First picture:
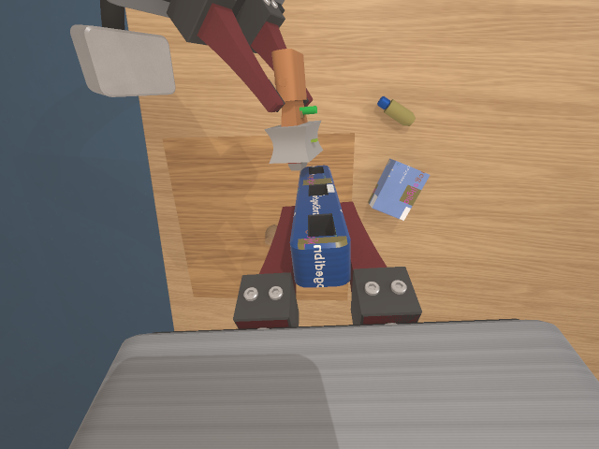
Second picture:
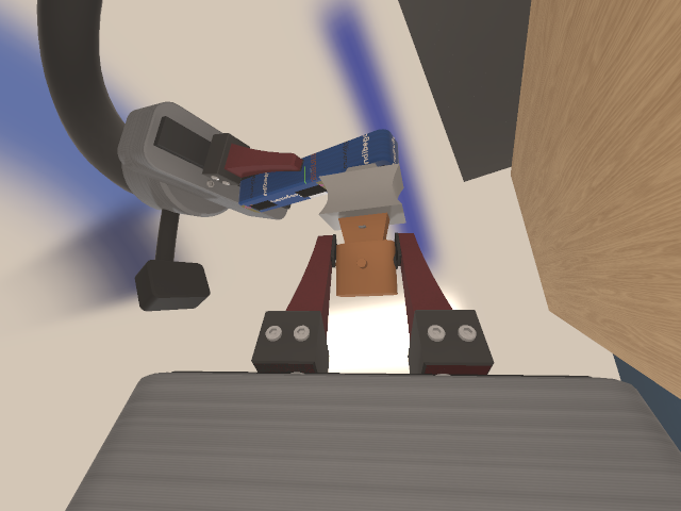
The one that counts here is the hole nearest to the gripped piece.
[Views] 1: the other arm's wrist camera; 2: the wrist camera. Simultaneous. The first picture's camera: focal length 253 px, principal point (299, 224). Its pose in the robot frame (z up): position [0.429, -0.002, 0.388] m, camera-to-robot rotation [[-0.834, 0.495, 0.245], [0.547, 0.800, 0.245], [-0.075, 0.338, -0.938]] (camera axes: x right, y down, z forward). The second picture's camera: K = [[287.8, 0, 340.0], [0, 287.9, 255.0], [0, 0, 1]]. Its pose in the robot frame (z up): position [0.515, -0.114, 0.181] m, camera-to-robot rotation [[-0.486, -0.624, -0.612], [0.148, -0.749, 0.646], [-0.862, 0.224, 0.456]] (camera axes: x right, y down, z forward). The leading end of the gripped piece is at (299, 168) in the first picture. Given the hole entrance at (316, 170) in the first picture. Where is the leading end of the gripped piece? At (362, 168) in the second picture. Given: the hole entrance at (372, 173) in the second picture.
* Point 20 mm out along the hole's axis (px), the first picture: (314, 137)
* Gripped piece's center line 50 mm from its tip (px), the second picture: (365, 270)

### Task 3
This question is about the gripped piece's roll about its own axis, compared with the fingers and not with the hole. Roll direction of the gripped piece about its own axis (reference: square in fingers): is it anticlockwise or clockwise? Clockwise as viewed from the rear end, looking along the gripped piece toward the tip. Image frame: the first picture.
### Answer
Anticlockwise
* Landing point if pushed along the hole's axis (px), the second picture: (362, 164)

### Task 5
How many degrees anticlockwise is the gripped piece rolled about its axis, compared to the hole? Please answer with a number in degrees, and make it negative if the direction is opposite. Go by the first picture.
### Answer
-15

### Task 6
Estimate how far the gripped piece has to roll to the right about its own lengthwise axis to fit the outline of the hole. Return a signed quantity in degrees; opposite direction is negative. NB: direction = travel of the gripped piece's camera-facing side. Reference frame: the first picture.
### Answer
+15
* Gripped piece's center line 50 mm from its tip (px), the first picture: (290, 77)
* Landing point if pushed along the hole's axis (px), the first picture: (299, 171)
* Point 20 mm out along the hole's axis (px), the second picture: (373, 210)

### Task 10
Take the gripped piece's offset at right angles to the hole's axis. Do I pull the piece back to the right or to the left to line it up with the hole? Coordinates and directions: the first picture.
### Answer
right

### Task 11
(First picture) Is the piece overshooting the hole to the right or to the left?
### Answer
left
